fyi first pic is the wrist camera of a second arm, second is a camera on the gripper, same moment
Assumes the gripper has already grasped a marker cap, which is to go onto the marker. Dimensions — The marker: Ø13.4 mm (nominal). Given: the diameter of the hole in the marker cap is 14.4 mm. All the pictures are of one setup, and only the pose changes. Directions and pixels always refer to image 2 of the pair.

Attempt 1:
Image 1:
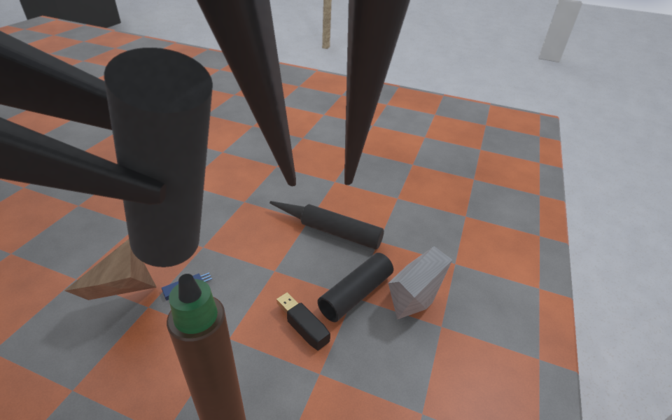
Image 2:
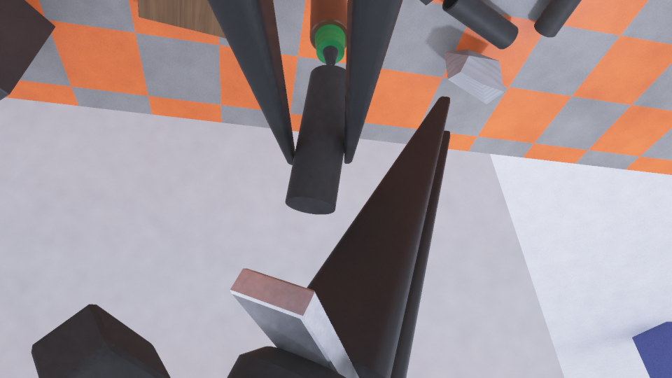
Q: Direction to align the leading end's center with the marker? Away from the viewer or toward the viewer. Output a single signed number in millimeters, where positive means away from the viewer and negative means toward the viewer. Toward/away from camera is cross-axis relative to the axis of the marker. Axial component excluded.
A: 3
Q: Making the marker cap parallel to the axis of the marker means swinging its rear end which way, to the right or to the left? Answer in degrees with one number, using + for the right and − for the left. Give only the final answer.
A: 10
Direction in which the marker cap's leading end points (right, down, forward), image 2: [0.14, -0.92, 0.36]

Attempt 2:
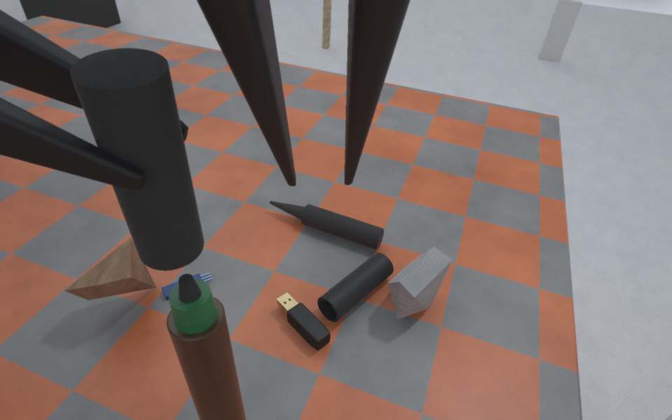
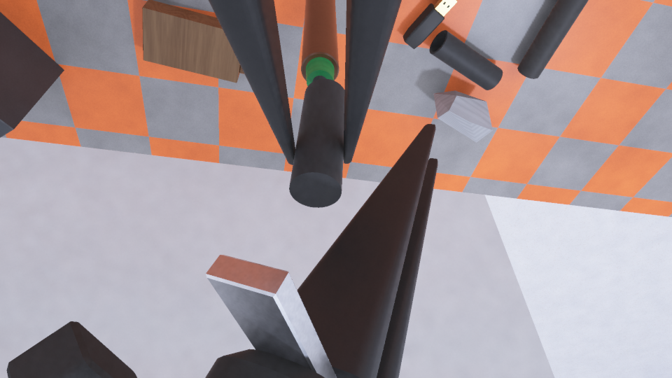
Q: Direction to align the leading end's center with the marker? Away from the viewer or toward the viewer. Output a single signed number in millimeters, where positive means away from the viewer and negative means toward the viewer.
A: 3
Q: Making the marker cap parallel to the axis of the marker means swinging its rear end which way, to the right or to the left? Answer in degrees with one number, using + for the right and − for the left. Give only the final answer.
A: 4
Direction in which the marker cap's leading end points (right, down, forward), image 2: [0.05, -0.74, 0.67]

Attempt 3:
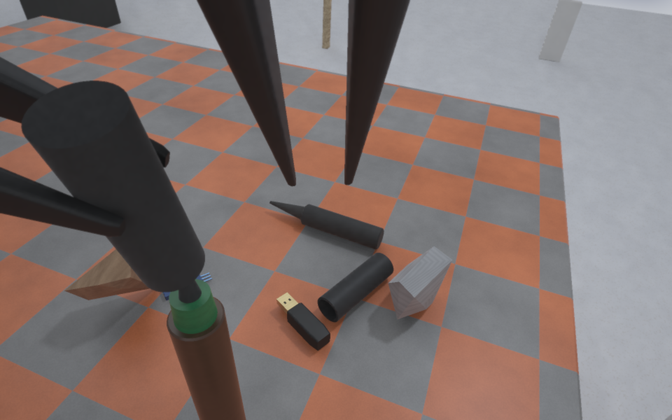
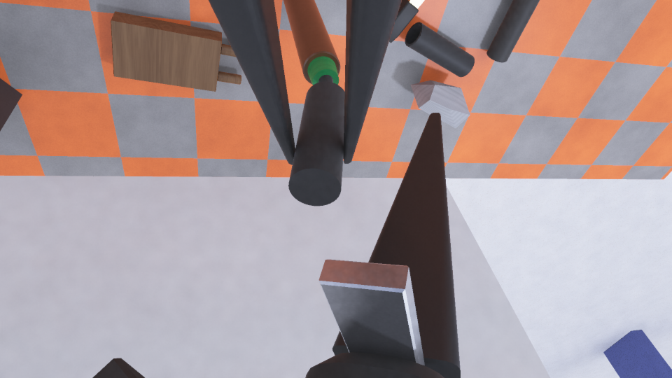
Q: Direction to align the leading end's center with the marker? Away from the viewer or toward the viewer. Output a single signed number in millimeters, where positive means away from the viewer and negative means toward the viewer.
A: 1
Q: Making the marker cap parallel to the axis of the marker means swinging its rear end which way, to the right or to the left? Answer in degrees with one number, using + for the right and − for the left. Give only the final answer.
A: 14
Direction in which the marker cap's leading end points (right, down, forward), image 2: [0.06, -0.70, 0.71]

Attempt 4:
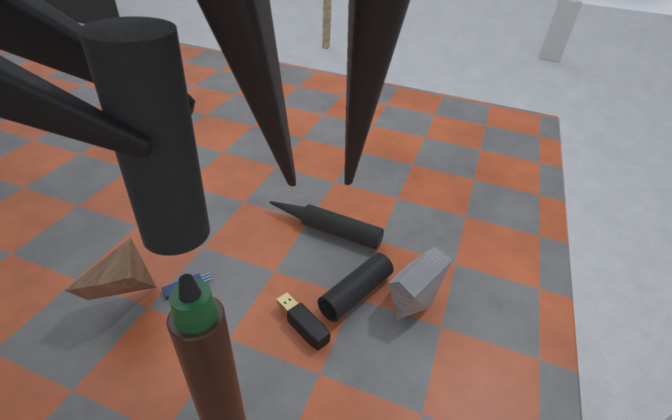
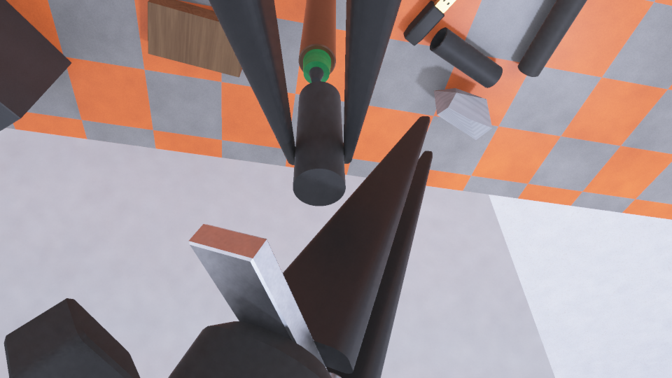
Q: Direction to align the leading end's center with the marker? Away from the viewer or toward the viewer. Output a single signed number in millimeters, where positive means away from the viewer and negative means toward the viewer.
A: 1
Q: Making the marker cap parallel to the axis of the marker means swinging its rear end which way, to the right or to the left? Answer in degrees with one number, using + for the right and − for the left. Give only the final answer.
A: -1
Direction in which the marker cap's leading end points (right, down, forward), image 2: [-0.02, -0.70, 0.71]

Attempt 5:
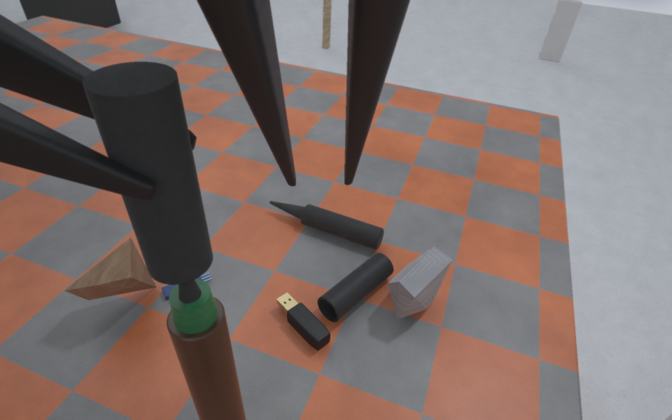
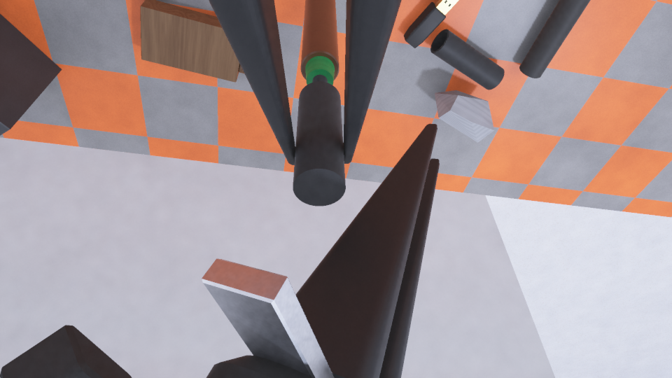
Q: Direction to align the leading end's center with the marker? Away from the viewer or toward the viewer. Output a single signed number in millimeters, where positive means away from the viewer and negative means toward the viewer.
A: 0
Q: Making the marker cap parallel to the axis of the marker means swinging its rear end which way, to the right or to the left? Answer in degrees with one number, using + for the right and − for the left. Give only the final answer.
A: 0
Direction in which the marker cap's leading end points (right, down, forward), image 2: [-0.02, -0.70, 0.71]

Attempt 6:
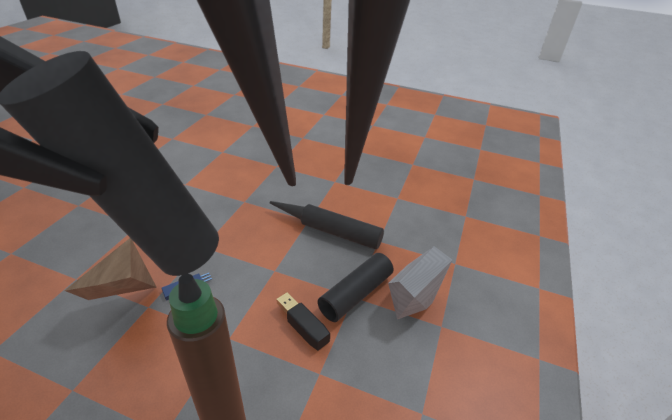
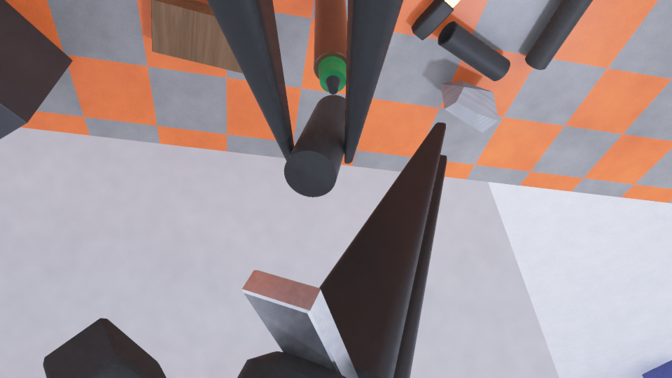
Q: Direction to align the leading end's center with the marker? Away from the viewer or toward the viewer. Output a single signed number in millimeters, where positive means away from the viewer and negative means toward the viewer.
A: -3
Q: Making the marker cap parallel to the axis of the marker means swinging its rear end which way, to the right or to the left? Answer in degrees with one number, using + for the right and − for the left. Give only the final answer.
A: 9
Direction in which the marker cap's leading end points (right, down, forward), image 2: [0.15, -0.52, 0.84]
